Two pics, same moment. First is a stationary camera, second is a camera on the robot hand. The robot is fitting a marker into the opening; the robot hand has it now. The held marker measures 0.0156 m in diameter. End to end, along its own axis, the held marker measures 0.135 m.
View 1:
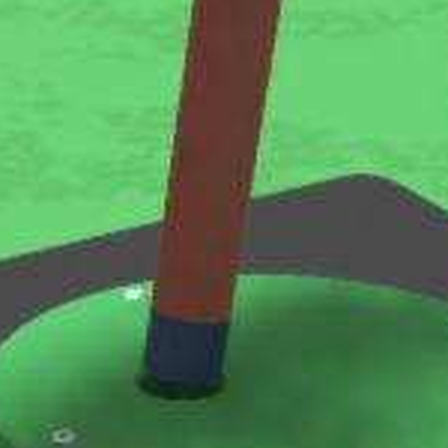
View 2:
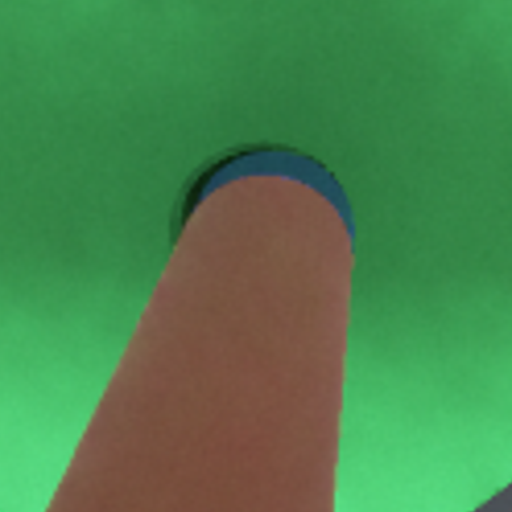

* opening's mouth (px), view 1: (180, 381)
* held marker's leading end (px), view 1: (181, 373)
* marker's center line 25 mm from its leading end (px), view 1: (200, 248)
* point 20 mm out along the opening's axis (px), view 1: (184, 283)
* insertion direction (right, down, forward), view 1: [-0.01, 0.86, 0.51]
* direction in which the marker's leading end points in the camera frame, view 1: [-0.11, 0.87, 0.49]
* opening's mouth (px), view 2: (261, 229)
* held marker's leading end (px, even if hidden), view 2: (274, 227)
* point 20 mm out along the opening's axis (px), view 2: (265, 292)
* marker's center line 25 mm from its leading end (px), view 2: (257, 290)
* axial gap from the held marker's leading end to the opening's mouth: 2.4 mm
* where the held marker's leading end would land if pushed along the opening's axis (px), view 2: (273, 220)
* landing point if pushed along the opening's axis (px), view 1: (181, 384)

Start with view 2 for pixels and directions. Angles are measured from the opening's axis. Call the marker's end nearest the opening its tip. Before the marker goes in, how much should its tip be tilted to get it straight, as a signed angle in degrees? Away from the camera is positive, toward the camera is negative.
-4°

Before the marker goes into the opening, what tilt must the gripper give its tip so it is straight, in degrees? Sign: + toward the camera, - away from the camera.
+4°

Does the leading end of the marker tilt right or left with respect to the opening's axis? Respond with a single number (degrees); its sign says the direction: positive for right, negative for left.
5

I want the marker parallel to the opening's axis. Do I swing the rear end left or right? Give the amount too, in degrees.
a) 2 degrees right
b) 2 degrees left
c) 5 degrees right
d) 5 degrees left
c

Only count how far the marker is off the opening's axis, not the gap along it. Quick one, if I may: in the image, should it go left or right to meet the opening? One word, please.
left

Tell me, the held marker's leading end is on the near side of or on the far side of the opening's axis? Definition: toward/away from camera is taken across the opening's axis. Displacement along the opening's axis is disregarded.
near side

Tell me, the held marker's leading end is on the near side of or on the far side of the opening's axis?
near side

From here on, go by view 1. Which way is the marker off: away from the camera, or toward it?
toward

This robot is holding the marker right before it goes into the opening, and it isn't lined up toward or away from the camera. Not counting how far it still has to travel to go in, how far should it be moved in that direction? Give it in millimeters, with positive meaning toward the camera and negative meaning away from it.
-1.6 mm
